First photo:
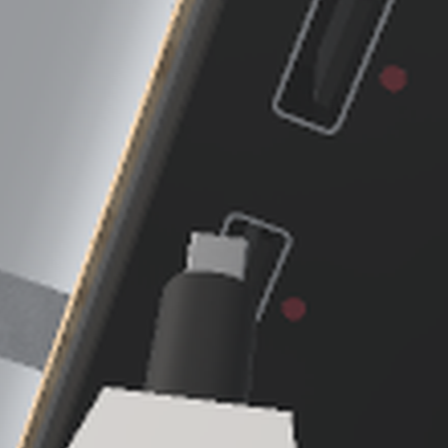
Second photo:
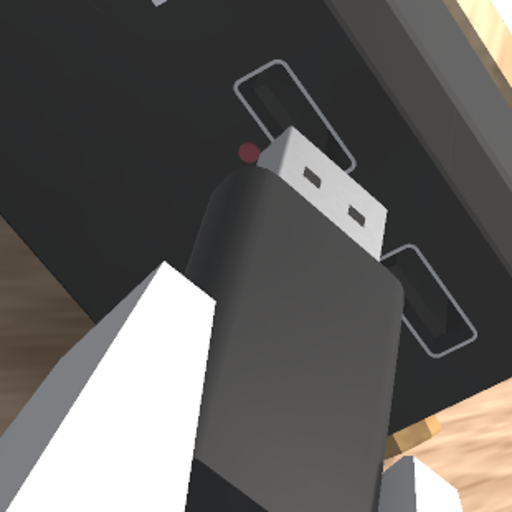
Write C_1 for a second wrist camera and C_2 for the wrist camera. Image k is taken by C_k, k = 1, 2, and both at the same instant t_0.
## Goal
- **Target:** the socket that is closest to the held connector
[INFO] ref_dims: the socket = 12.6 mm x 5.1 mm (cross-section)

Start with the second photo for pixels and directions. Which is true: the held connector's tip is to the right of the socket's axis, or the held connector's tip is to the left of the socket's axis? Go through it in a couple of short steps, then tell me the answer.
Tip at (324, 182), socket at (295, 126)
Gap along the axis ≈ 8.9 mm
Pushed straight in, it lands at (332, 137)
Its miss has a component of 38.1 px to the right
Scale that way ≈ 10.6 px/mm
Offset = 38.1 / 10.6 = 3.6 mm
Answer: right
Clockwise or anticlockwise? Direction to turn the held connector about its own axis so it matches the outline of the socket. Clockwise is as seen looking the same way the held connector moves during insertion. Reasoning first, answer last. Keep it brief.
Across its tip, its midline runs from (274, 139) to (372, 224)
Matched to the socket, that would run from (287, 130) to (360, 232)
So it's rolled about 14° anticlockwise
Answer: clockwise
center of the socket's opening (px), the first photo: (236, 286)
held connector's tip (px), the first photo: (213, 299)
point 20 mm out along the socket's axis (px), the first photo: (220, 405)
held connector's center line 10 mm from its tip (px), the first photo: (204, 362)
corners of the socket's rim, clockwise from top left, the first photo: (232, 214), (289, 236), (239, 354), (184, 335)
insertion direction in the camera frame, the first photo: [-0.05, -0.57, 0.82]
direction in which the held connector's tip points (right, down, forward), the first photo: [-0.05, -0.59, 0.81]
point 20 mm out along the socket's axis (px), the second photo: (272, 231)
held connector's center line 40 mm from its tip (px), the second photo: (265, 443)
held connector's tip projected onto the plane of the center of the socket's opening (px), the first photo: (221, 250)
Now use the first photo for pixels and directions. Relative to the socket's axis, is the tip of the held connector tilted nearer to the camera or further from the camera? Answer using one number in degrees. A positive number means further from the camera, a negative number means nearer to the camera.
-1
